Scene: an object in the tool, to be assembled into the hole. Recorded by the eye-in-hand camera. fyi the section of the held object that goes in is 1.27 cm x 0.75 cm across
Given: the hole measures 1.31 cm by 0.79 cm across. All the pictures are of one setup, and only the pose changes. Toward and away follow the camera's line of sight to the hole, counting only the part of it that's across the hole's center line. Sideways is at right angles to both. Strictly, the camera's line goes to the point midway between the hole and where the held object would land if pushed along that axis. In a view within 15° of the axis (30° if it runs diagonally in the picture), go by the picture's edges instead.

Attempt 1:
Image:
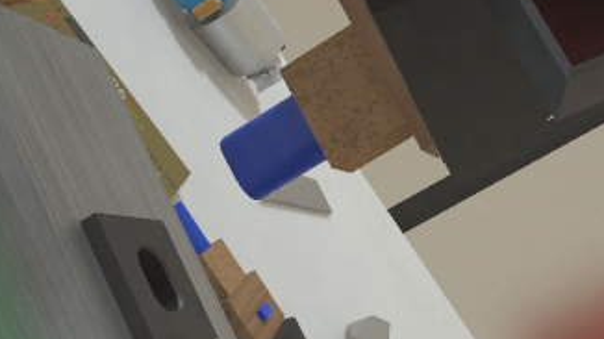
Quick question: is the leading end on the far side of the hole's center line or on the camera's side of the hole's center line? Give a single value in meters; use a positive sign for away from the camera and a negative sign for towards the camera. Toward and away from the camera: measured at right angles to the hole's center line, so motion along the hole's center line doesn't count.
-0.002
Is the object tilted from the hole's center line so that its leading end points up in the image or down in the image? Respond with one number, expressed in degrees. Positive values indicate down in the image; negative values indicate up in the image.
1
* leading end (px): (239, 170)
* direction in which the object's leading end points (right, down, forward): [-0.86, 0.49, 0.15]
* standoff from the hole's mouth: 0.024 m

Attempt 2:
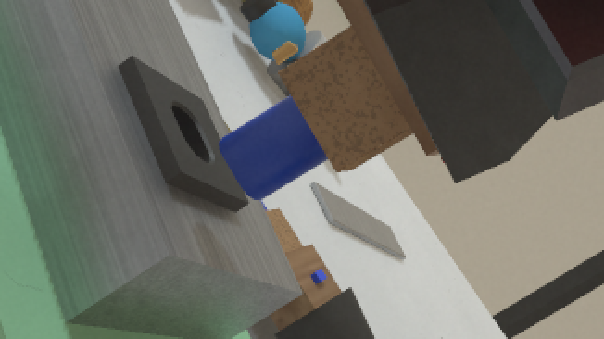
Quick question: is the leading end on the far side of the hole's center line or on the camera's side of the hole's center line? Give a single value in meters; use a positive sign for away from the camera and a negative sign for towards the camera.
-0.011
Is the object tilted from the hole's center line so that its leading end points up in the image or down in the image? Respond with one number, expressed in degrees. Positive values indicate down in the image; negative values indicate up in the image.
-2
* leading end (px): (239, 170)
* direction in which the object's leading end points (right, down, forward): [-0.86, 0.49, 0.15]
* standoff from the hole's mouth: 0.007 m

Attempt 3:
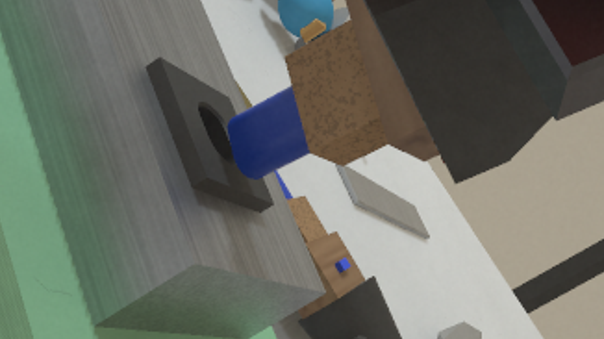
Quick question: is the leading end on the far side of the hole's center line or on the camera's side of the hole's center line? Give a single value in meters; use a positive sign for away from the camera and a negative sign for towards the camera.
-0.003
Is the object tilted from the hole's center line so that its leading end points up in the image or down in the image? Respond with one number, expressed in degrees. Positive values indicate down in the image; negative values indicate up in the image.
-4
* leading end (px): (243, 149)
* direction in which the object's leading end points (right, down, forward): [-0.87, 0.37, 0.33]
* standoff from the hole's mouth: 0.003 m

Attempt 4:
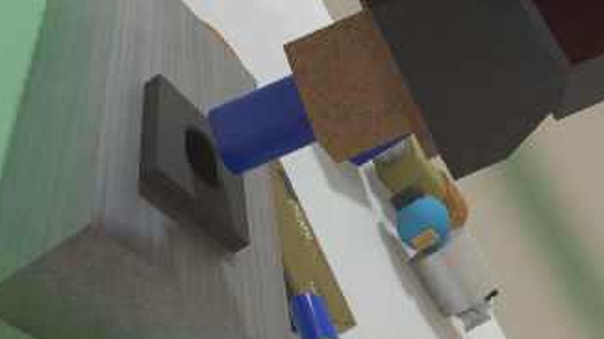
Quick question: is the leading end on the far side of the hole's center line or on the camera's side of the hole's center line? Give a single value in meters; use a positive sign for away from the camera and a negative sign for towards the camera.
0.001
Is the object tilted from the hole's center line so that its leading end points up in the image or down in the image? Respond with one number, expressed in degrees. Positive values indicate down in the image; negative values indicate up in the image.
-9
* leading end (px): (222, 143)
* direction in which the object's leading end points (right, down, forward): [-0.92, 0.39, 0.03]
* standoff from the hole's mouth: 0.004 m

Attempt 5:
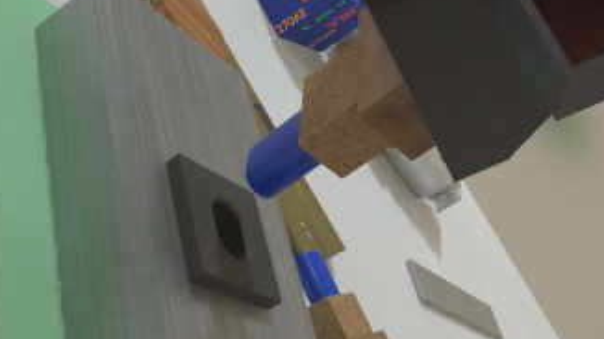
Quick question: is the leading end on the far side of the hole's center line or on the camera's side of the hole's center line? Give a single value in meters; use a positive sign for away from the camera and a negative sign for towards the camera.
0.004
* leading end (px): (261, 172)
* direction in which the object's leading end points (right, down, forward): [-0.79, 0.47, 0.40]
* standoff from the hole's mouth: 0.010 m
